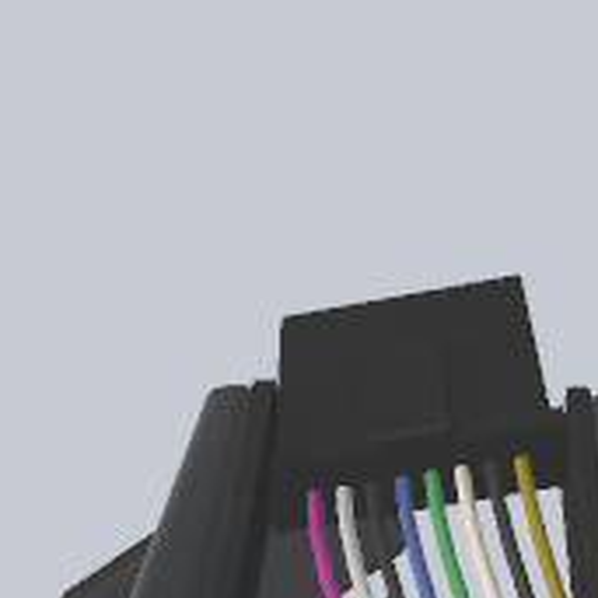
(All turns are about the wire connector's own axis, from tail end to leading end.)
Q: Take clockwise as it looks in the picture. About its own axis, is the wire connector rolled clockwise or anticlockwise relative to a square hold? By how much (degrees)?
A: 11 deg anticlockwise

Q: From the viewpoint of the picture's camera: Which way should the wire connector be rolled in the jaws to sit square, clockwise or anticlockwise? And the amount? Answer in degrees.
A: 11 deg clockwise

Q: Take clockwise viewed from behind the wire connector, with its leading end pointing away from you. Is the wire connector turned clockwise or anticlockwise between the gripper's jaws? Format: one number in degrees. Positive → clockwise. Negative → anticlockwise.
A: -11

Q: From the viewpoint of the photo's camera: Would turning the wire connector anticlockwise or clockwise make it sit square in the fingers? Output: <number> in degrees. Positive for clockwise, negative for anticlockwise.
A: 11
